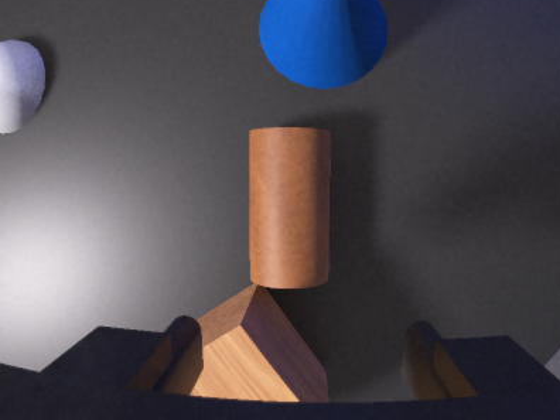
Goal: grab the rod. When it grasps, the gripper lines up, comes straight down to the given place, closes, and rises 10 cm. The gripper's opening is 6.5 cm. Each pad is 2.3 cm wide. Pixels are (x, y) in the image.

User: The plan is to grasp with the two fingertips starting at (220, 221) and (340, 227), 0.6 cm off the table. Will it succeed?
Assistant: Yes
